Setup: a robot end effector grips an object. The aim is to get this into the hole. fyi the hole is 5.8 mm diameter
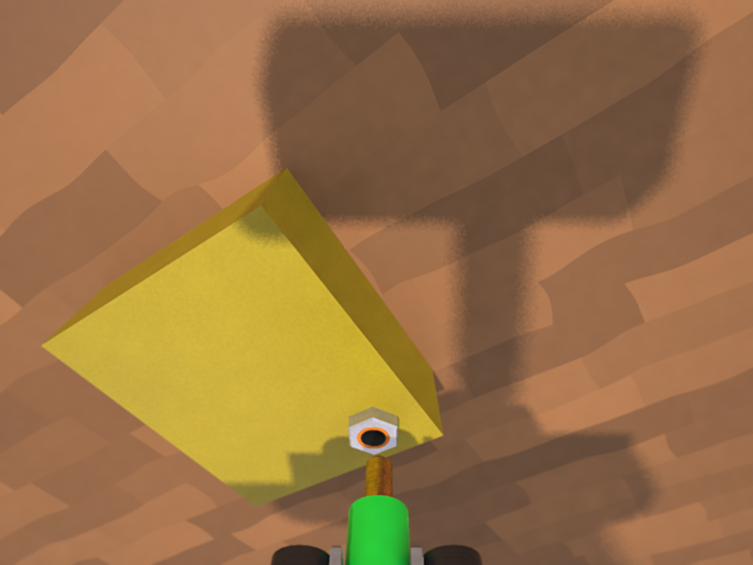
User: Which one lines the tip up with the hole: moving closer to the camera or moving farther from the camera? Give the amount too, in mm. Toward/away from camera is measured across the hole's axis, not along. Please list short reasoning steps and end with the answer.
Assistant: Tip at (379, 461), hole at (373, 438)
Gap along the axis ≈ 6.4 mm
Pushed straight in, it lands at (379, 435)
Its miss has a component of 2.1 px closer to the camera
Scale that way ≈ 2.93 px/mm
Offset = 2.1 / 2.93 = 0.7 mm
Final answer: Farther, 0.7 mm

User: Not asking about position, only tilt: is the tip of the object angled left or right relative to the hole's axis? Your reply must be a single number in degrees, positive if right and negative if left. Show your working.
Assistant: Tip at (379, 461)
10 mm back along its center line: (378, 507)
If it were straight, that would be at (379, 508)
The difference has a component of 1.1 px left
At about 5.25 px/mm, that's 1.1 / 5.25 = 0.2 mm
Its tail end leans asin(0.2 / 10) = 1° that way, so its tip points right
Final answer: +1
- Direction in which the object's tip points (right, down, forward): [0.02, -0.51, 0.86]
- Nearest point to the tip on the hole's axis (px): (373, 463)
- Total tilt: 1 degree
